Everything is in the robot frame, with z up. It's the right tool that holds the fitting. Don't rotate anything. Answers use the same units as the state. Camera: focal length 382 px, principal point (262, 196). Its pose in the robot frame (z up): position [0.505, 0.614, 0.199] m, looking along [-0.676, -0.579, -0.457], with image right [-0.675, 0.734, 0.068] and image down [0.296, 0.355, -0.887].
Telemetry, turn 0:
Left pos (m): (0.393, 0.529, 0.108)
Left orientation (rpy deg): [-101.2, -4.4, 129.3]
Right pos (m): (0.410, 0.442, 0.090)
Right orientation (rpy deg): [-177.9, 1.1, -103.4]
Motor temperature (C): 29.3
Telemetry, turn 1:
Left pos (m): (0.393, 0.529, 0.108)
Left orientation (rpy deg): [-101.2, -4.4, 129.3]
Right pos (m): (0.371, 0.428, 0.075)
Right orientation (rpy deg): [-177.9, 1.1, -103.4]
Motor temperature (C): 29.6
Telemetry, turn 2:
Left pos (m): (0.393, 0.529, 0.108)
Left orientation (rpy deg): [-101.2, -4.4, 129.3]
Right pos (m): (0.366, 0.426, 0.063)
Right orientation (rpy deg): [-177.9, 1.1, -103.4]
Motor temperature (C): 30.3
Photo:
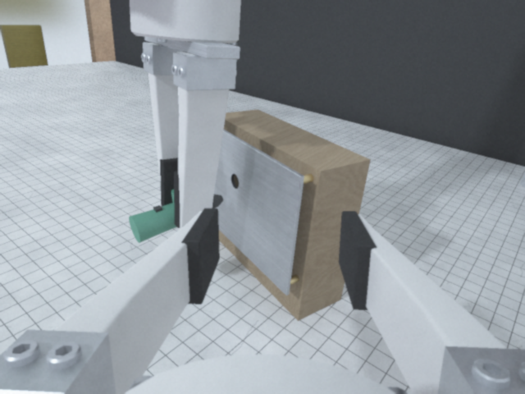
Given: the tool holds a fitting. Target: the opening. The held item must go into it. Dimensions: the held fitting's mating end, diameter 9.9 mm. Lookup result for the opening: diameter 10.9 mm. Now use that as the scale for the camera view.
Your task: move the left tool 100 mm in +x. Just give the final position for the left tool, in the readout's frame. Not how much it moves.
(0.493, 0.529, 0.108)
